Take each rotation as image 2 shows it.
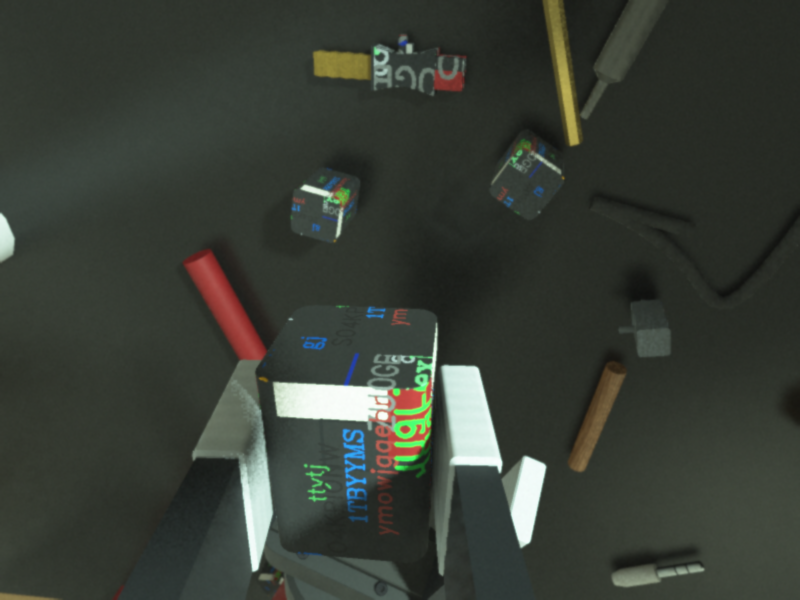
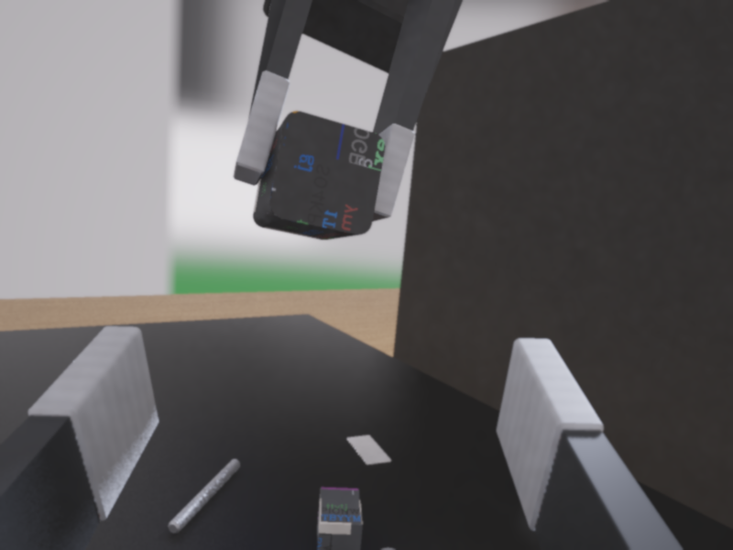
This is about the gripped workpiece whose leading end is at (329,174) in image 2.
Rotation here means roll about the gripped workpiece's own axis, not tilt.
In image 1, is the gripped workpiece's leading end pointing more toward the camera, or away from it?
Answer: Away
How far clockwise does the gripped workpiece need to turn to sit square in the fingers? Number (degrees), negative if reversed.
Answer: 6
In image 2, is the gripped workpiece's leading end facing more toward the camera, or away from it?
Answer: Toward
